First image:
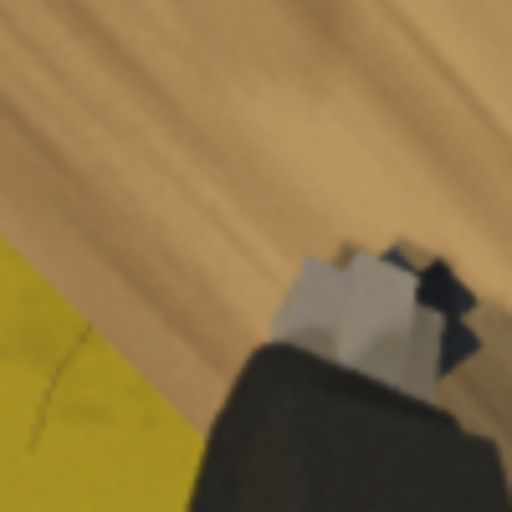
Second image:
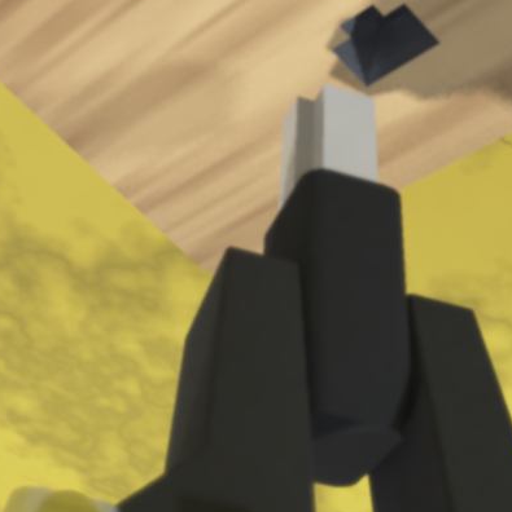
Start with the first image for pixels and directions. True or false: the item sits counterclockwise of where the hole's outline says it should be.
True.

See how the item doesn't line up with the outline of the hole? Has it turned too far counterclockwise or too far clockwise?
counterclockwise

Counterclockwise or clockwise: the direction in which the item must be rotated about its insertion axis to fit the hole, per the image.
clockwise

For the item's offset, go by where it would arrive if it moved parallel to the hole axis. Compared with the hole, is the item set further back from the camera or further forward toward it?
Further forward

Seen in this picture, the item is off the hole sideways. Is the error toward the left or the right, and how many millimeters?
Toward the left, 3.7 mm

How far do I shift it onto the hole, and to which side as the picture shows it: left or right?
3.7 mm to the right

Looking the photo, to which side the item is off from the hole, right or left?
Left

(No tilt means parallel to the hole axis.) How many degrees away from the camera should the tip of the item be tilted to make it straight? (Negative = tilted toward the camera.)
7°

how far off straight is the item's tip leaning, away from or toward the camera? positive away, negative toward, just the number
-7°

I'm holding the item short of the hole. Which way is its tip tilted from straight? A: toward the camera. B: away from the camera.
A

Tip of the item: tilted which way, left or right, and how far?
12° to the right
